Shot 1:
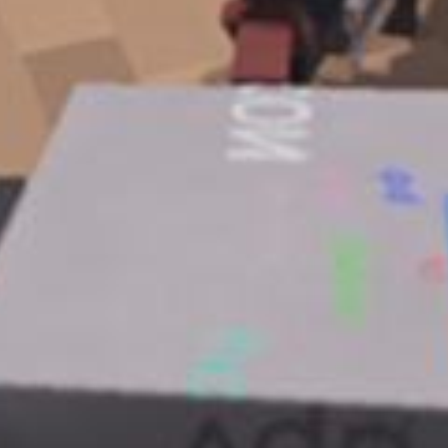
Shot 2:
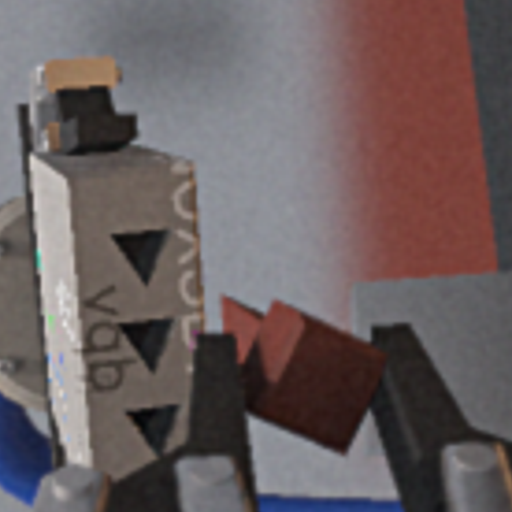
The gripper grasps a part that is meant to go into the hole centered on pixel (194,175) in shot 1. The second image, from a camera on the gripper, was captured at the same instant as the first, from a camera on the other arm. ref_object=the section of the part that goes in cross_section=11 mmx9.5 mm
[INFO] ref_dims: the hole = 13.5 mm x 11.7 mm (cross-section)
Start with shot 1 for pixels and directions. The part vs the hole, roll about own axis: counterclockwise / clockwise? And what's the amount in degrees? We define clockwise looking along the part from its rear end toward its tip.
clockwise, 30 degrees

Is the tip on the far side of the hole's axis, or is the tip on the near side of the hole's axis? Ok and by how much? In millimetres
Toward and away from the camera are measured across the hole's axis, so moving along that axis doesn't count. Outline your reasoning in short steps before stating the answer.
Shot 1: tip at (257, 94), hole at (194, 175)
Shot 2: tip at (240, 323), hole at (143, 250)
Let g be the gap along the axis, d the offset away from shot 1's camera, and s the offset to the right in shot 1
s ≈ 7.9 mm
In shot 1 it looks 17.6 mm out along the axis: 0.5 g - 0.86 d + 0.04 s = 17.6
In shot 2 it looks 20.1 mm out along the axis: 0.23 g + 0.59 d + 0.78 s = 20.1
Solving: g = 45.0 mm, d = 6.1 mm
=> far side, 6.1 mm

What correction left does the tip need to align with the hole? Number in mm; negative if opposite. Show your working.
Tip at (257, 94), hole at (194, 175)
Gap along the axis ≈ 45.3 mm
Pushed straight in, it lands at (239, 219)
Its miss has a component of 51.5 px right
Scale that way ≈ 6.52 px/mm
Offset = 51.5 / 6.52 = 7.9 mm
=> 7.9
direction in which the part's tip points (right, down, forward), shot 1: [-0.12, 0.41, -0.90]
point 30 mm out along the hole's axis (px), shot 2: (174, 273)
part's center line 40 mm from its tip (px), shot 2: (319, 383)
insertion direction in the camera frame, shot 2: [-0.24, -0.12, 0.96]
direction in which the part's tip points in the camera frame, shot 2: [-0.24, -0.12, 0.96]
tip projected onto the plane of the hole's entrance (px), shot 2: (182, 278)

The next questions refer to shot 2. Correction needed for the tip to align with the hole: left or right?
left

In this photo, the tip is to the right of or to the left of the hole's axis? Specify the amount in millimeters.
right, 8.0 mm
